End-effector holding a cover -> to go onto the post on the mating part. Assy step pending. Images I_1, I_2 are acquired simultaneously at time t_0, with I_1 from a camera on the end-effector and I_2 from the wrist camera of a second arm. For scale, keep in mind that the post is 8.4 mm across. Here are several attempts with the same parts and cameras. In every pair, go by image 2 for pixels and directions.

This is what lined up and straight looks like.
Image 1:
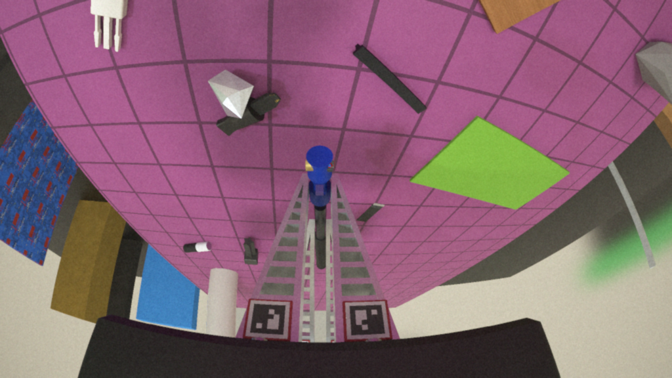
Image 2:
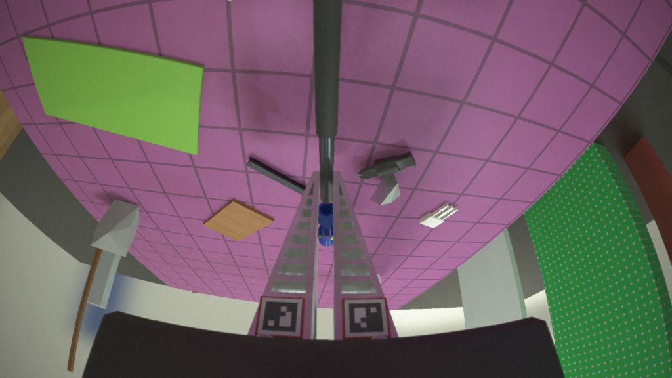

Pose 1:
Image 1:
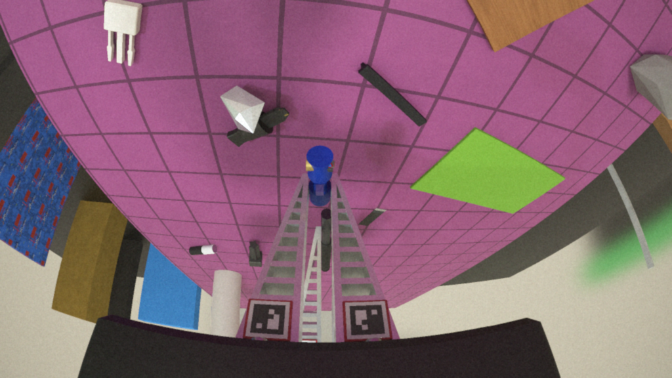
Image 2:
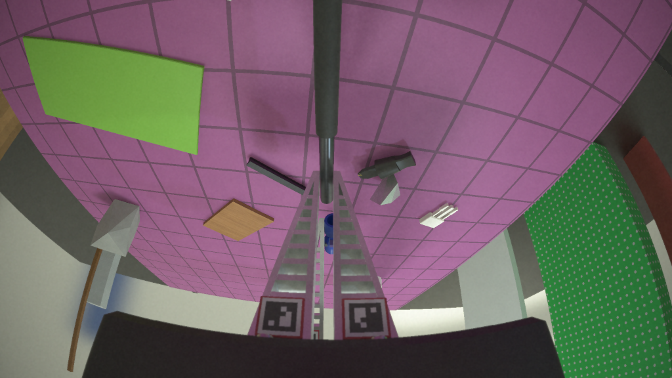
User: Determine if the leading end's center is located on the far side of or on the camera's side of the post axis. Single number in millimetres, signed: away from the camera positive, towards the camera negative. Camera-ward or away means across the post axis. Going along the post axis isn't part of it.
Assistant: 0
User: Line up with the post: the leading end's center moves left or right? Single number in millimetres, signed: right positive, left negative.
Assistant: -5
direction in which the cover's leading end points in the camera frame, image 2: [0.03, -0.64, -0.77]

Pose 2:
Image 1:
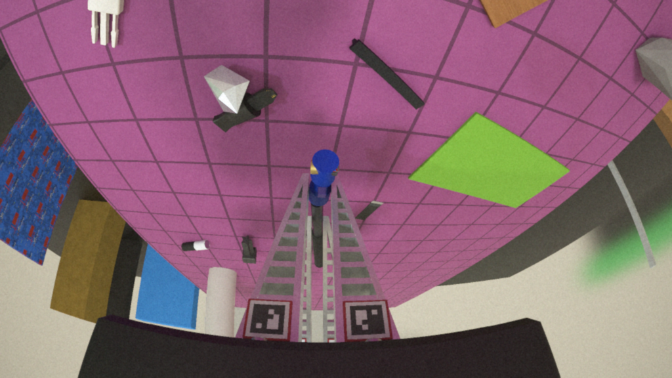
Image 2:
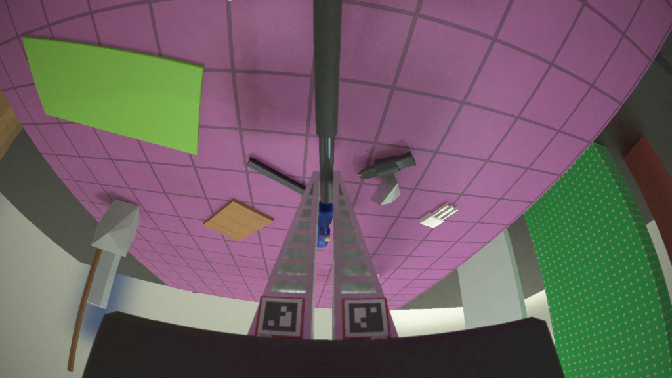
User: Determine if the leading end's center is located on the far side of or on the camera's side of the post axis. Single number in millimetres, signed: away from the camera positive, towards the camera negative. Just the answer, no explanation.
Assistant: -1
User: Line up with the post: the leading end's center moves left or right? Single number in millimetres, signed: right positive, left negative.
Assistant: 1
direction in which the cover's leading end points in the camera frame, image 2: [0.11, -0.68, -0.72]

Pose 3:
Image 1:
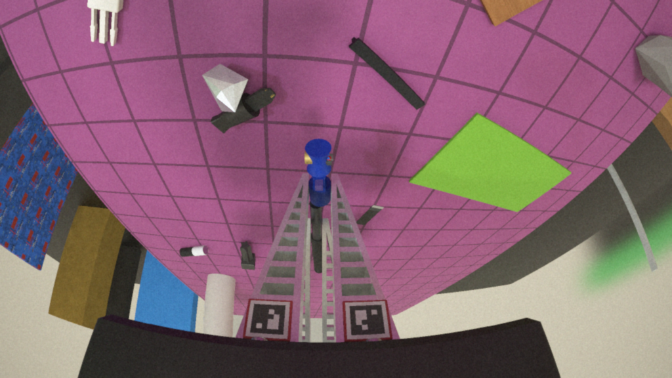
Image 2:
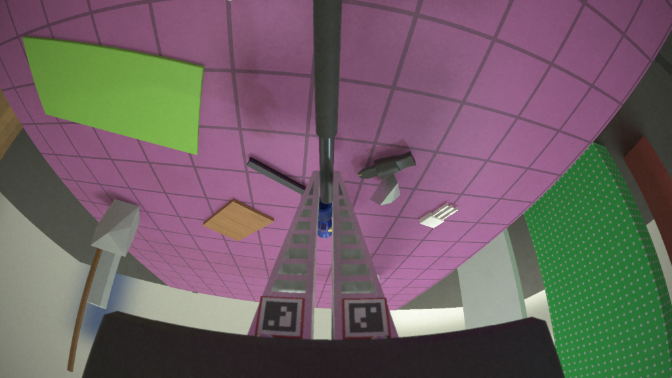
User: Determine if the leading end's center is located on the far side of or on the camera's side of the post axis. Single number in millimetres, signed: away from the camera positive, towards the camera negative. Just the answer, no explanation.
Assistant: 0
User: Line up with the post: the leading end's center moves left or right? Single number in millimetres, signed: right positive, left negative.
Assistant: 3
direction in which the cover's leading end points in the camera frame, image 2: [0.00, -0.55, -0.83]

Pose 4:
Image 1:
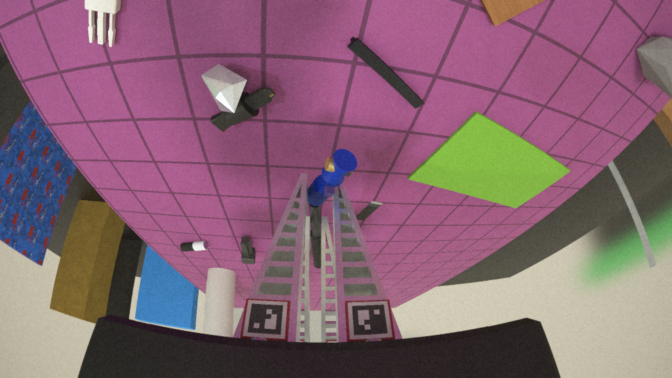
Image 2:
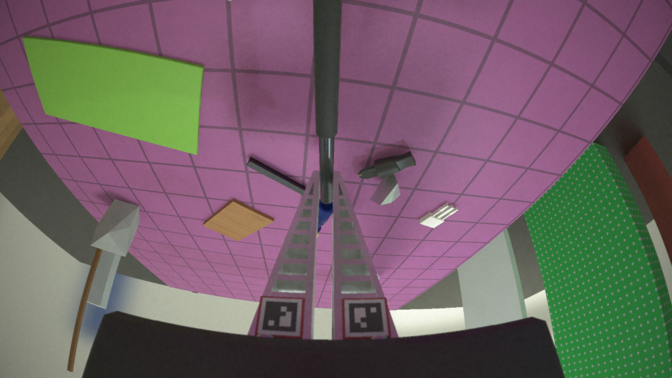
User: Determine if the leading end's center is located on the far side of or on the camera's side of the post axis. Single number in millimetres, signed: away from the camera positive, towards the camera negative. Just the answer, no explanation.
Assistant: 0
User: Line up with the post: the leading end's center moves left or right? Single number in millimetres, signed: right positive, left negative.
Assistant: 0
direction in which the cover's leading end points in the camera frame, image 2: [0.39, -0.60, -0.70]
